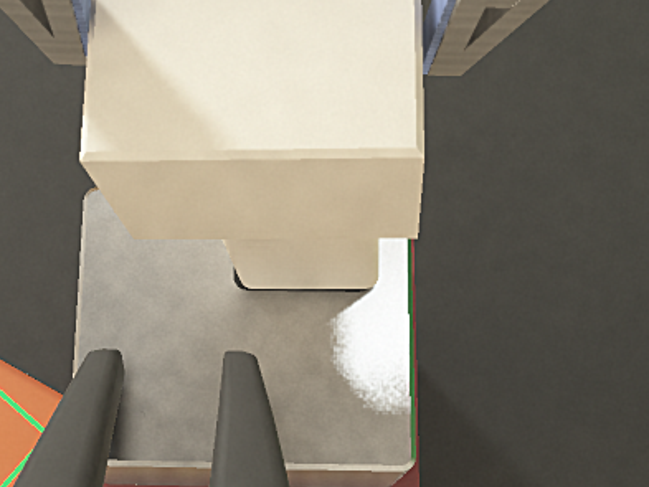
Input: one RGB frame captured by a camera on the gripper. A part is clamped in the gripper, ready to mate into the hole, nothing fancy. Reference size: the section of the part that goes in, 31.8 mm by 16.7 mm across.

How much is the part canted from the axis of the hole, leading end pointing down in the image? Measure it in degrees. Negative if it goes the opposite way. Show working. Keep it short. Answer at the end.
Leading end at [309, 253]
50 mm back along its center line: [293, 185]
If it were straight, that would be at [315, 185]
The difference has a component of 0.9 px up in the image
At about 4.95 px/mm, that's 0.9 / 4.95 = 0.2 mm
Its top leans asin(0.2 / 50) = 0° that way
So: 0

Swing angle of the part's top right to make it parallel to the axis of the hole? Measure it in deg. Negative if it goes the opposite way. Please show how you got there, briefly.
Leading end at [309, 253]
50 mm back along its center line: [293, 185]
If it were straight, that would be at [315, 185]
The difference has a component of 21.7 px left
At about 5.22 px/mm, that's 21.7 / 5.22 = 4.2 mm
Its top leans asin(4.2 / 50) = 5° that way, so its leading end points right
So: +5

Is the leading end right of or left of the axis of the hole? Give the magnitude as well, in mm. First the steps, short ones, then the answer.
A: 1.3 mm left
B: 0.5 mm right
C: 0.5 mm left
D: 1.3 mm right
Leading end at [309, 253], hole at [303, 255]
Gap along the axis ≈ 2.5 mm
Pushed straight in, it lands at [308, 256]
Its miss has a component of 5.7 px right
Scale that way ≈ 4.33 px/mm
Offset = 5.7 / 4.33 = 1.3 mm
So: D
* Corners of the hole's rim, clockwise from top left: [234, 219], [372, 221], [372, 292], [233, 290]
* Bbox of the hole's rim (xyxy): [233, 219, 372, 292]
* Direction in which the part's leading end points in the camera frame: [0.11, 0.31, 0.94]
